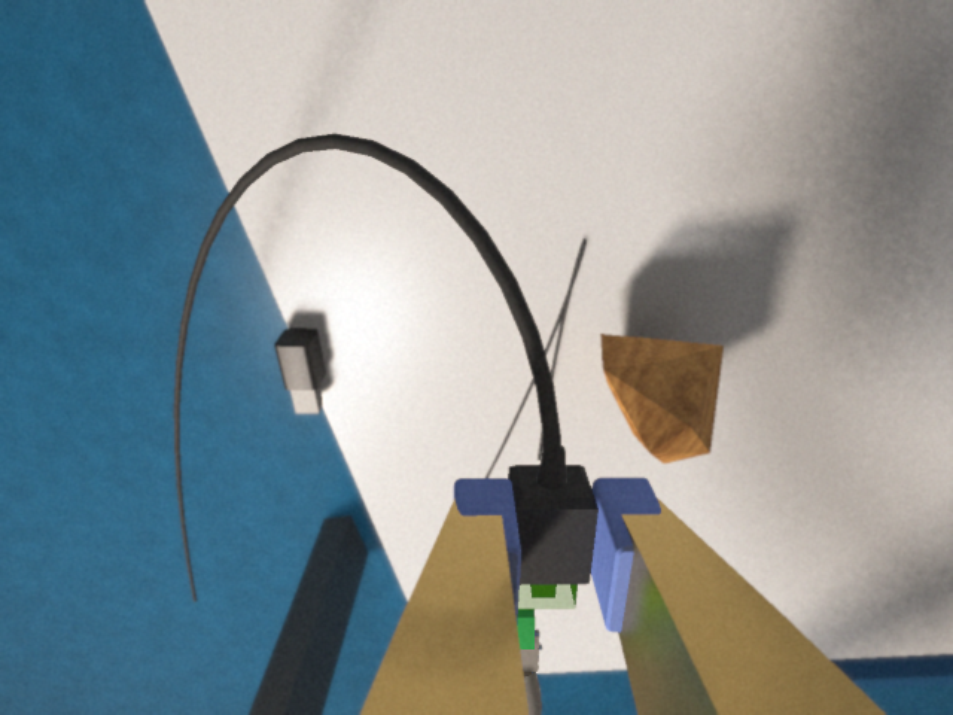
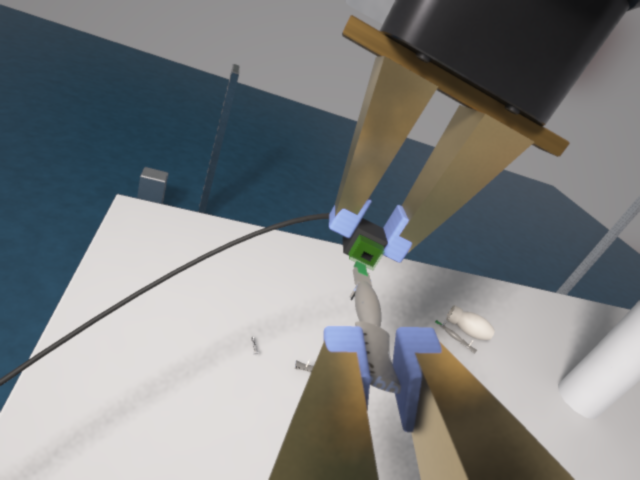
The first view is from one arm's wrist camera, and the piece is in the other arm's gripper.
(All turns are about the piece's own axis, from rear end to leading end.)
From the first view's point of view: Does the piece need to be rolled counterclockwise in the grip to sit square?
No
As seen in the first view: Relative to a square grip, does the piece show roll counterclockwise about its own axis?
Yes
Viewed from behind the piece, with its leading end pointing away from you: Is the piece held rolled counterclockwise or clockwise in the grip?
Clockwise
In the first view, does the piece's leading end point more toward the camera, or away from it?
Toward
